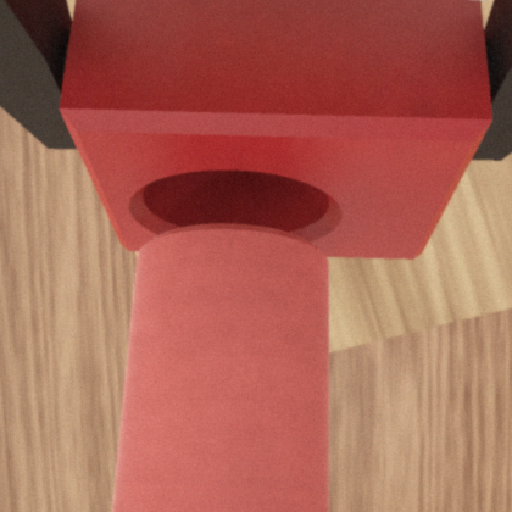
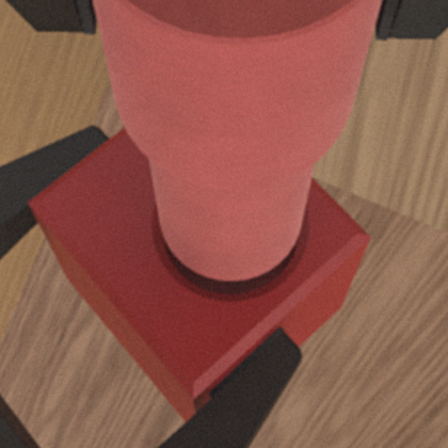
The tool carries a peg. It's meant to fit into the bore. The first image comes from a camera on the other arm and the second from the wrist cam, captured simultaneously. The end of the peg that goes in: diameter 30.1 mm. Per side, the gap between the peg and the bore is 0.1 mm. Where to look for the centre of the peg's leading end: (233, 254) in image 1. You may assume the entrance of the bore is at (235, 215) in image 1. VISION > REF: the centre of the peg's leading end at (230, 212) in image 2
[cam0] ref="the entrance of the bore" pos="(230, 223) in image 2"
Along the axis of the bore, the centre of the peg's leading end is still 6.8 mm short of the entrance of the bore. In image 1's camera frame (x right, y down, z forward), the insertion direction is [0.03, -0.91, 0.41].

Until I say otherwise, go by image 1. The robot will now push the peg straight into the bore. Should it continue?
Yes. It's lined up and straight, so slide it straight in.

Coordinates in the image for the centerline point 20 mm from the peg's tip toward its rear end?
(227, 382)

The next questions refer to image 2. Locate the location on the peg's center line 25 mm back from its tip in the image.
(231, 168)

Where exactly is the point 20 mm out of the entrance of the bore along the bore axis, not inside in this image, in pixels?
(231, 190)

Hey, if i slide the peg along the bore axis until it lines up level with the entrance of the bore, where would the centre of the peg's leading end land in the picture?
(230, 223)

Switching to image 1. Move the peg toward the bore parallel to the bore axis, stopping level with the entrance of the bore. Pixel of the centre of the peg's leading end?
(235, 215)
